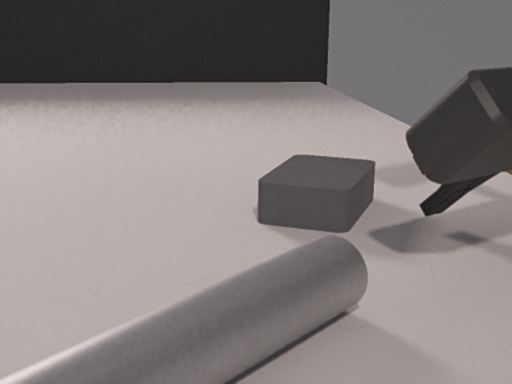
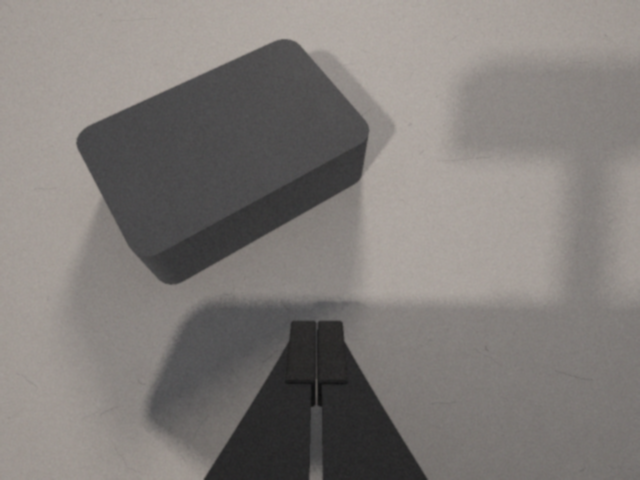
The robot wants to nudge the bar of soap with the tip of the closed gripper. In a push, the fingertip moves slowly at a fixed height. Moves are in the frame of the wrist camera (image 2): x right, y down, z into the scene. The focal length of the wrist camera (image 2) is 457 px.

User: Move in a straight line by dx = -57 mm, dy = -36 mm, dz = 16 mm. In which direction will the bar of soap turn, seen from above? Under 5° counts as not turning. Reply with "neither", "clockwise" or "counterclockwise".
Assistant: clockwise

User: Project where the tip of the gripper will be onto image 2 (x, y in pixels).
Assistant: [146, 214]
